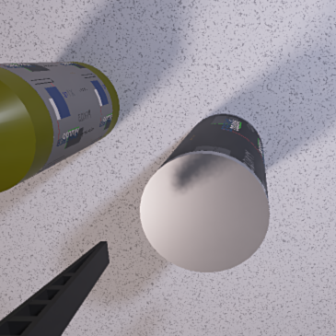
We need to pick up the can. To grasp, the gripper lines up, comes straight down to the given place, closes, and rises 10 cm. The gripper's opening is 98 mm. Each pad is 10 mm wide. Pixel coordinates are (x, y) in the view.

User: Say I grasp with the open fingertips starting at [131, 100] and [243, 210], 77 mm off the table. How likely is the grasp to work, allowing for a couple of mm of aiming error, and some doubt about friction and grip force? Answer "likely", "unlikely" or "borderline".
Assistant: unlikely
